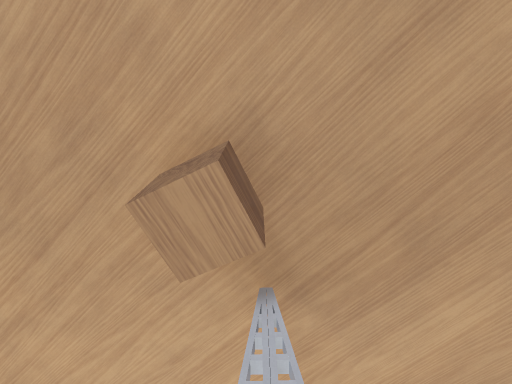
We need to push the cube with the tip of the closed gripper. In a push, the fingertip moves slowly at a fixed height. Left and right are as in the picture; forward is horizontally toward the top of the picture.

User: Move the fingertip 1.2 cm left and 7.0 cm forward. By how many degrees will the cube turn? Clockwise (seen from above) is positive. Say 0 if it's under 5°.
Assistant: -36
